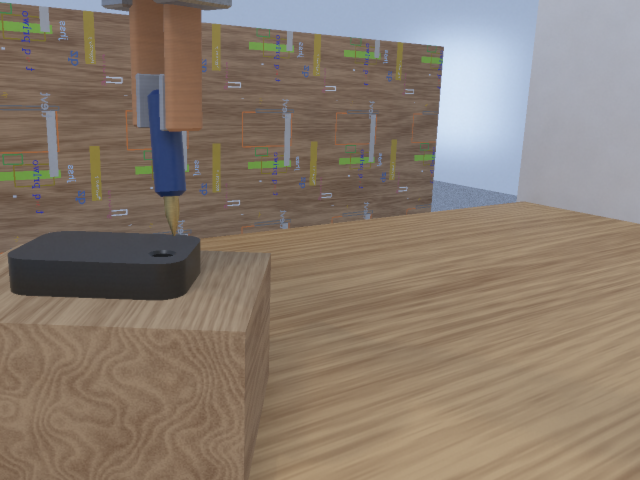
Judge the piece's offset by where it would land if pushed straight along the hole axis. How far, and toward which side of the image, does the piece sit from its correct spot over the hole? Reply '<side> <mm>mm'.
right 4.6mm

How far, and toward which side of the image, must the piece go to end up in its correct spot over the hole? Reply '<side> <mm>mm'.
left 4.6mm

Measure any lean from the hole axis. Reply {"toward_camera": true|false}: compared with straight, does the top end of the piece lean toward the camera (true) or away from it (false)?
{"toward_camera": false}

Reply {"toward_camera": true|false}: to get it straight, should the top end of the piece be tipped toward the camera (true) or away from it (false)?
{"toward_camera": true}

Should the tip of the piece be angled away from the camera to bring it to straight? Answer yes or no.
yes

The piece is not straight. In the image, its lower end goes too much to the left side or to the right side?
right

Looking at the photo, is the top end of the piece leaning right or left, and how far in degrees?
Left, 3.2°

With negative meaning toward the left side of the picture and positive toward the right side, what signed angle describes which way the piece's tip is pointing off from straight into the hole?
+3.2°

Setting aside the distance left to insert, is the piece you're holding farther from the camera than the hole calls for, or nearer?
Farther

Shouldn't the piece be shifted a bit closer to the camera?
Yes

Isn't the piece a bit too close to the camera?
No
